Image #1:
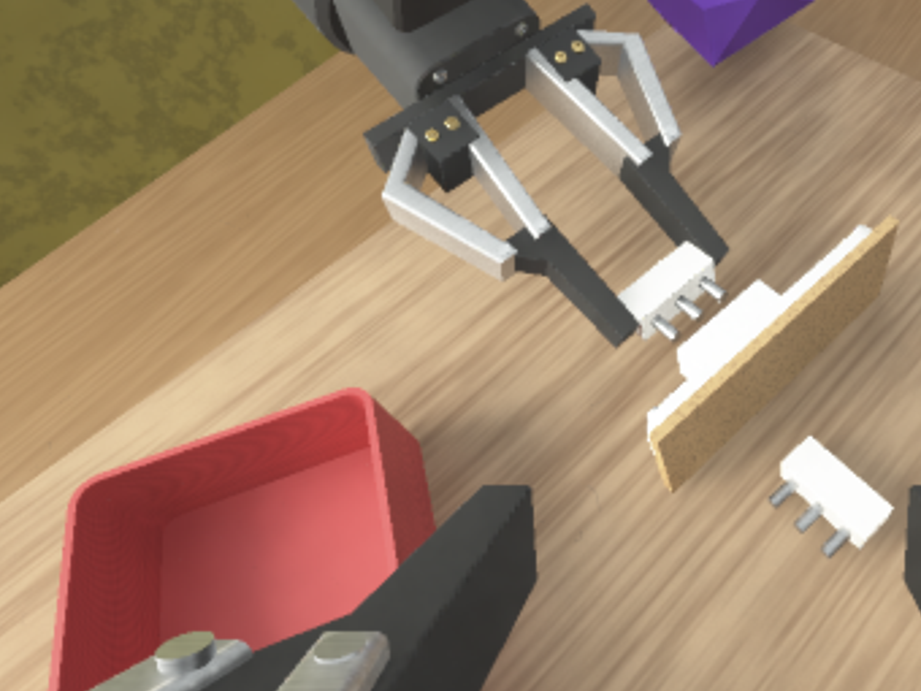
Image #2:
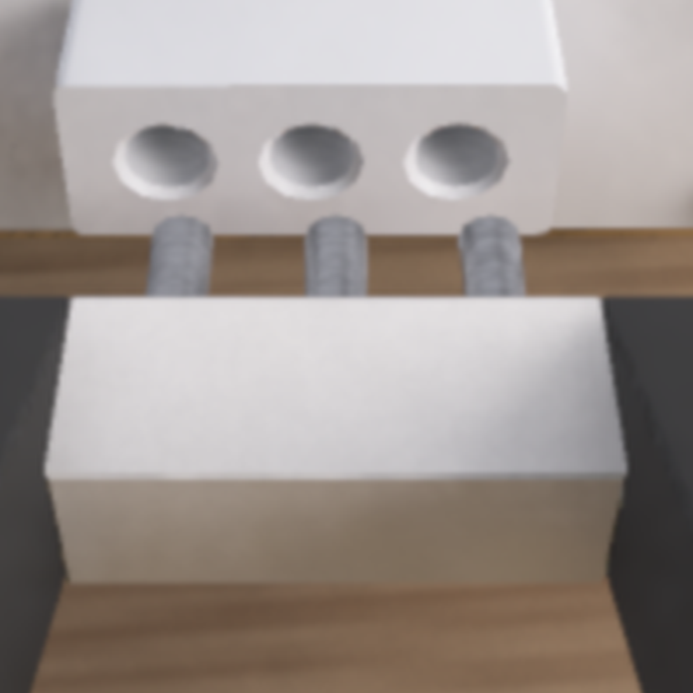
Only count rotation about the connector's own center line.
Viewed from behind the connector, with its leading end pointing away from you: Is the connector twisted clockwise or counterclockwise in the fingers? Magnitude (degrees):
0.0 deg

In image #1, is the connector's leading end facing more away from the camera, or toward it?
toward
